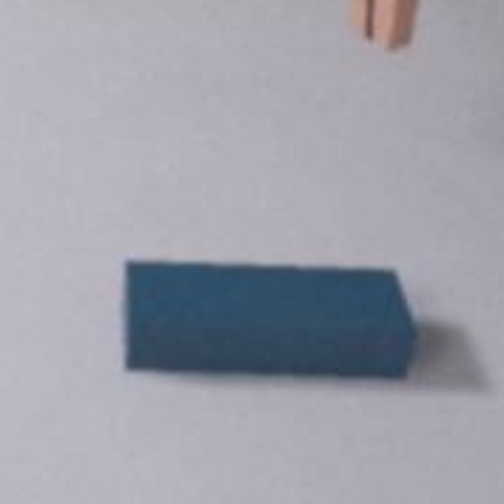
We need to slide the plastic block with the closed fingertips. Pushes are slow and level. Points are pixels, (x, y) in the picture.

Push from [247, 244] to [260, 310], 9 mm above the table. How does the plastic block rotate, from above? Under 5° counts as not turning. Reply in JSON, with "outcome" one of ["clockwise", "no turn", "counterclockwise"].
{"outcome": "no turn"}
